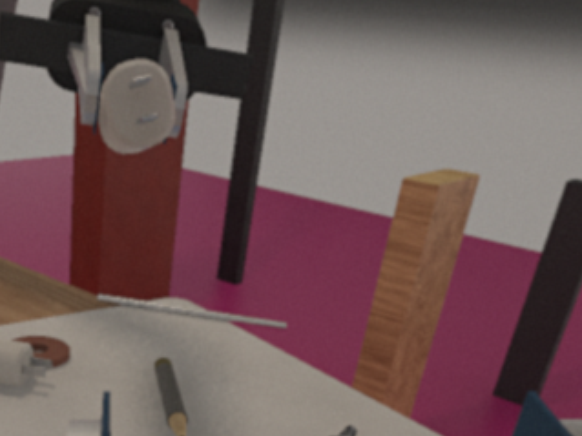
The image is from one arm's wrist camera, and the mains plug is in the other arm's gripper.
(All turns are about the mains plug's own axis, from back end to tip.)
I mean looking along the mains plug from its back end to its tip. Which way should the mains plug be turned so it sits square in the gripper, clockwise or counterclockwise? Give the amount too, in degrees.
Counterclockwise, 19°
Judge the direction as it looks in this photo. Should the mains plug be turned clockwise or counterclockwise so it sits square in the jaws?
Clockwise
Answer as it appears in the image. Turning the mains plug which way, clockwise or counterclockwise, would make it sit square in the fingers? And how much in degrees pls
Clockwise, 19°
